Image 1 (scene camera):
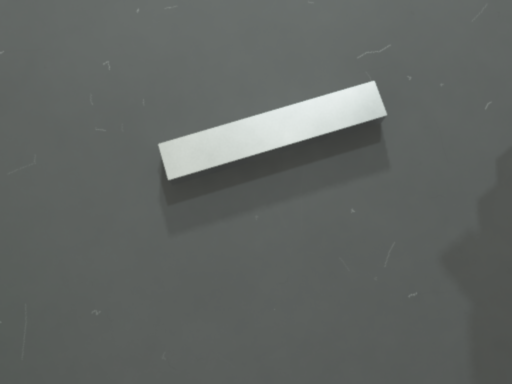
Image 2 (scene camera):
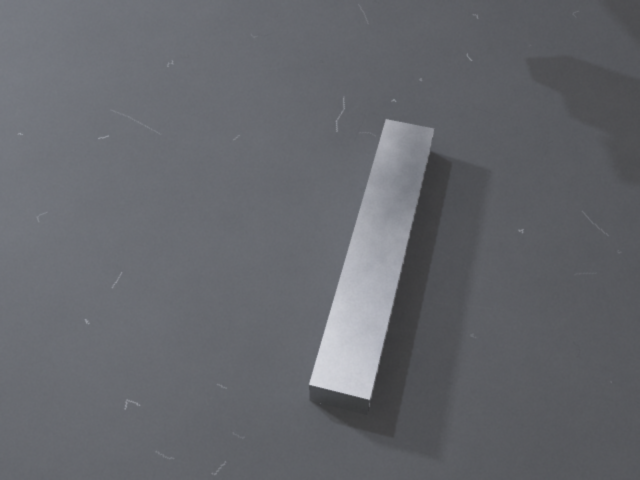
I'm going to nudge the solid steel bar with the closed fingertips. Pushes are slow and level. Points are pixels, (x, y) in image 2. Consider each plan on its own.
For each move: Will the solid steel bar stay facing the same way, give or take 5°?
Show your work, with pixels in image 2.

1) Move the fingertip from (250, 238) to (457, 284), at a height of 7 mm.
Center of mass: (377, 252)
Looking along the push, its line passes 7 mm right of the center of mass.
Pushing on the right turns it counterclockwise.
Answer: No

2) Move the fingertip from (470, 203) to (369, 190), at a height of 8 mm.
Center of mass: (377, 252)
Looking along the push, its line passes 29 mm right of the center of mass.
Pushing on the right turns it counterclockwise.
Answer: No

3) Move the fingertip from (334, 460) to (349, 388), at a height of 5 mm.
Center of mass: (377, 252)
The line of the push goes through the center of mass.
That leaves almost no lever to turn it.
Answer: Yes

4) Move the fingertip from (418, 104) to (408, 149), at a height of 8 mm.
Center of mass: (377, 252)
Looking along the push, its line passes 3 mm left of the center of mass.
That leaves almost no lever to turn it.
Answer: Yes

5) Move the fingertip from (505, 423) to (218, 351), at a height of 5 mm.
Center of mass: (377, 252)
Looking along the push, its line passes 54 mm left of the center of mass.
Pushing on the left turns it clockwise.
Answer: No
